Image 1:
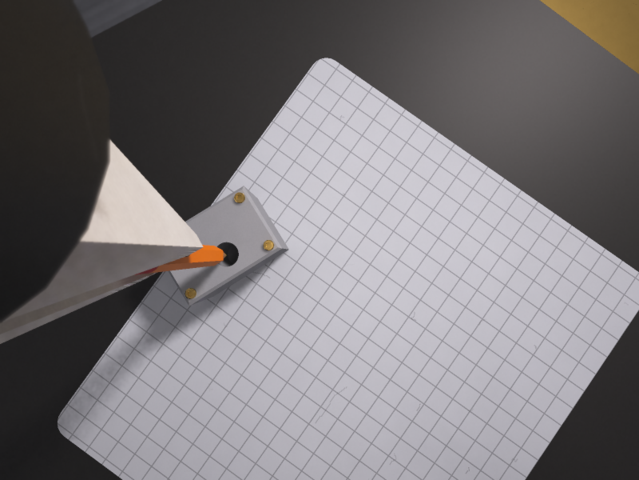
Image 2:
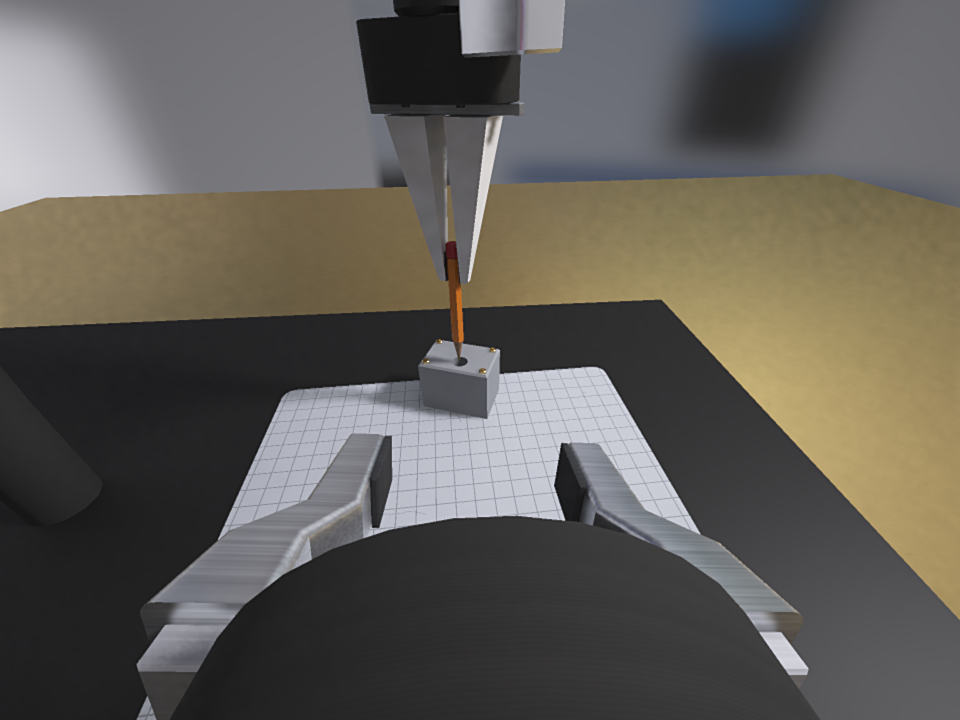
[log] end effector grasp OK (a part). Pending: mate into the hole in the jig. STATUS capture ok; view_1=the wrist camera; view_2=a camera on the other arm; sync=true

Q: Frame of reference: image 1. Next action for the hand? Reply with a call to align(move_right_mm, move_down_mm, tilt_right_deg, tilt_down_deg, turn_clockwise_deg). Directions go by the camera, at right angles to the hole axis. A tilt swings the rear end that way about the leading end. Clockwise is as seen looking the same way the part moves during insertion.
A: align(0.0, -0.6, 0, 0, 0)
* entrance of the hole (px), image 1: [226, 254]
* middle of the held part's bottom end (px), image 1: [225, 255]
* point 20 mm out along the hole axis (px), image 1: [216, 254]
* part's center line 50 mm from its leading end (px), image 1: [195, 256]
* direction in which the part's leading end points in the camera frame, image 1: [0.00, 0.04, 1.00]
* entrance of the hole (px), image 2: [459, 361]
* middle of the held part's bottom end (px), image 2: [459, 360]
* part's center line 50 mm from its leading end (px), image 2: [456, 310]
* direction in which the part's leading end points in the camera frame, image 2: [0.02, 0.80, 0.60]
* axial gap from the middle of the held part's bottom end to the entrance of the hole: 1.9 mm
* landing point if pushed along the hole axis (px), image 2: [459, 361]
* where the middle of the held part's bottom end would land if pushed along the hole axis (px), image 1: [226, 255]
